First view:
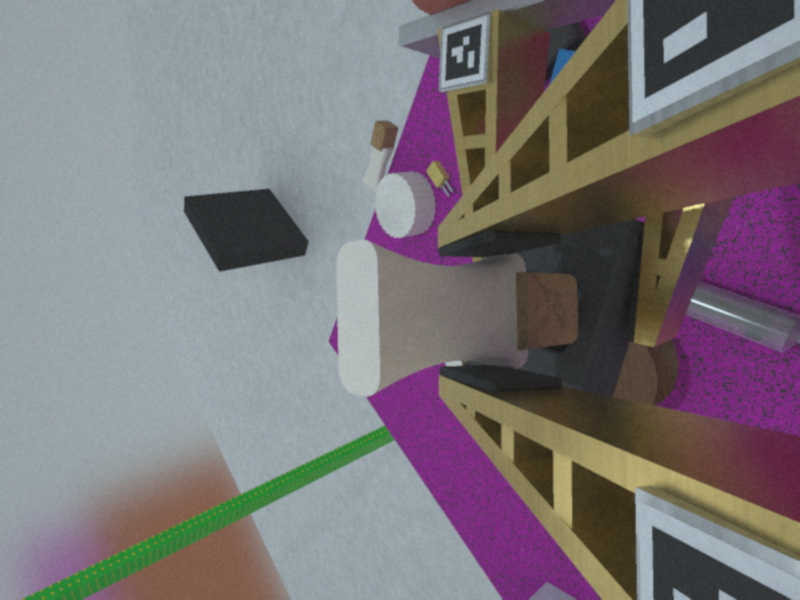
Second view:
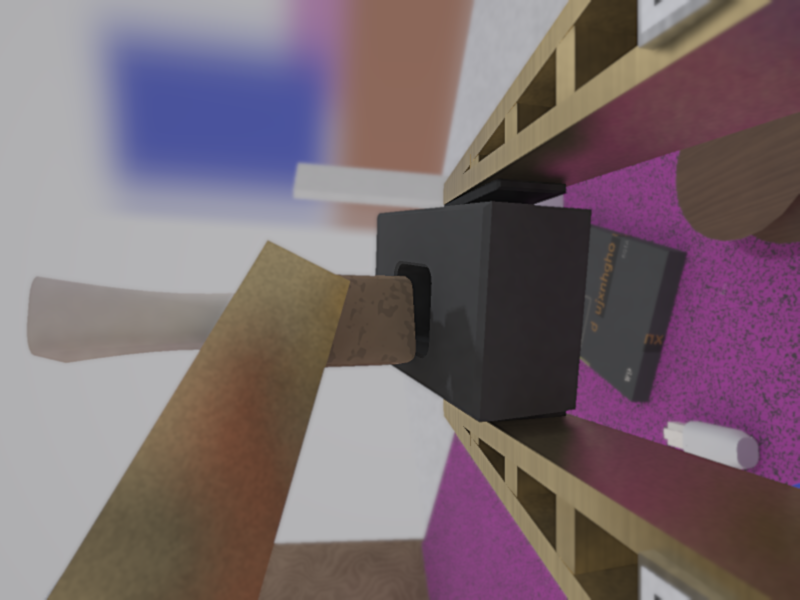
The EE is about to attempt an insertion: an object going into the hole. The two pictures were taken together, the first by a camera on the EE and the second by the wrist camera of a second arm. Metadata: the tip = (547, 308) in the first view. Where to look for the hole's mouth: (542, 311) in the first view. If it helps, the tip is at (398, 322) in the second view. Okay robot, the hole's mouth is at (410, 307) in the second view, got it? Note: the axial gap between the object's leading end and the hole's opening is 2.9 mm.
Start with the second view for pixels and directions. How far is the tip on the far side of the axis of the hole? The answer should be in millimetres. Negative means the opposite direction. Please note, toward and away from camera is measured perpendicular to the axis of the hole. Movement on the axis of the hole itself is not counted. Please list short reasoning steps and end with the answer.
The second view: tip at (398, 322), hole at (410, 307)
The first view: tip at (547, 308), hole at (542, 311)
Let g be the gap along the axis, d the offset away from the second view's camera, and s the offset downward in the second view
s ≈ 2.9 mm
In the second view it looks 2.2 mm out along the axis: 0.91 g + 0.42 d - 0.01 s = 2.2
In the first view it looks -0.6 mm across the axis (down is positive): 0.99 d + 0.14 s = -0.6
Solving: g = 2.9 mm, d = -1.0 mm
Answer: -1.0
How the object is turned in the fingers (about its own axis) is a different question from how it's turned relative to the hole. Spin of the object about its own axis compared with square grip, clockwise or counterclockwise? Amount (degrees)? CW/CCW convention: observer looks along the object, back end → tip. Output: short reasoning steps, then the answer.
Across its tip, its midline runs from (396, 284) to (400, 361)
Square in the fingers, that would run from (396, 284) to (400, 361)
So it's rolled about 0°
Answer: 0°
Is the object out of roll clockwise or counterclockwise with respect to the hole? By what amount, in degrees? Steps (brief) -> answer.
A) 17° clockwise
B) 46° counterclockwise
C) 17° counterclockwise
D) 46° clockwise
Across its tip, its midline runs from (396, 284) to (400, 361)
Matched to the hole, that would run from (401, 284) to (396, 360)
So it's rolled about 17° counterclockwise
Answer: C
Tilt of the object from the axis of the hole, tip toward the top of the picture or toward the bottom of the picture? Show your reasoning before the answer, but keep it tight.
Tip at (398, 322)
50 mm back along its center line: (97, 323)
If it were straight, that would be at (95, 333)
The difference has a component of 10.1 px toward the top of the picture
At about 6.56 px/mm, that's 10.1 / 6.56 = 1.5 mm
Its back end leans asin(1.5 / 50) = 2° that way, so its tip points toward the bottom of the picture
Answer: down
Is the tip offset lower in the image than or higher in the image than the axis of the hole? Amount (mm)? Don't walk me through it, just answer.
2.9 mm lower
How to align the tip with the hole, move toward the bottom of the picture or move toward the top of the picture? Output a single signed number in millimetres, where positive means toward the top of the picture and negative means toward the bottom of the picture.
2.9
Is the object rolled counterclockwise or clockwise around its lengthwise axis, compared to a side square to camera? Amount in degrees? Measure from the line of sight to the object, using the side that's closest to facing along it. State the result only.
8° counterclockwise
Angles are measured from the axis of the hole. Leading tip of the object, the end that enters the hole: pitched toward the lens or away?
Toward the lens
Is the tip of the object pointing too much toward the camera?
Yes
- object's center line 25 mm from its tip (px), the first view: (479, 312)
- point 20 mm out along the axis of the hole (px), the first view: (494, 311)
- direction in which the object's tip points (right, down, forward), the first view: [0.74, -0.01, 0.67]
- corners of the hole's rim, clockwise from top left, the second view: (395, 262), (431, 267), (427, 358), (392, 340)
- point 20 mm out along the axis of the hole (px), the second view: (308, 309)
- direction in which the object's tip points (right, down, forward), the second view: [0.93, 0.01, 0.37]
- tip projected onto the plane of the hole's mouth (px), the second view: (412, 322)
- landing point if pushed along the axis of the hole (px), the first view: (554, 308)
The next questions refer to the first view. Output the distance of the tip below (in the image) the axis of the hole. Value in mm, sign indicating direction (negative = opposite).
-0.6
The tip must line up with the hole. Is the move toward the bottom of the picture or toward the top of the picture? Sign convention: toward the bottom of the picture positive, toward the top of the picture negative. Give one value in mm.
0.6
